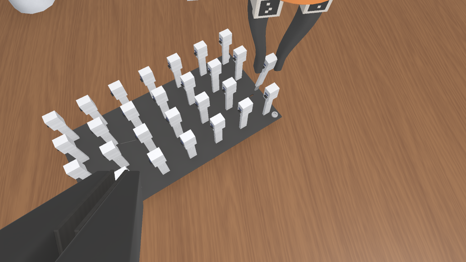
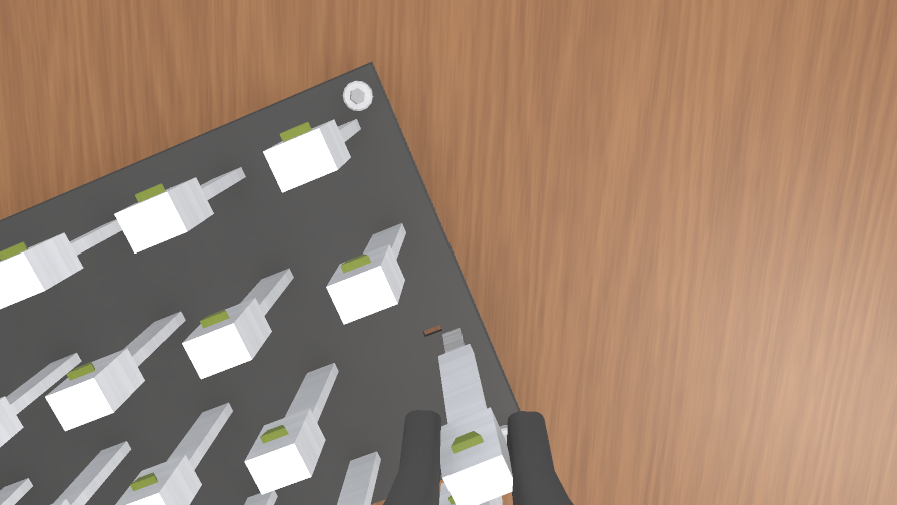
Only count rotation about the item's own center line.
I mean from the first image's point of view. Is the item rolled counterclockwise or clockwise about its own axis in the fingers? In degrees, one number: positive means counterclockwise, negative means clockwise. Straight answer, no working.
23
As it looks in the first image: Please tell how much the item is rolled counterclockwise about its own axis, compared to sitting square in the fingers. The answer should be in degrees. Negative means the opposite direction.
23
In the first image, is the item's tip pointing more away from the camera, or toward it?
away
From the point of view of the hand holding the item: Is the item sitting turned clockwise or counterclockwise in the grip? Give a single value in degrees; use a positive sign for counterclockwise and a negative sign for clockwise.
23
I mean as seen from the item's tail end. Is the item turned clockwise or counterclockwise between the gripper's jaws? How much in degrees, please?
23 degrees counterclockwise
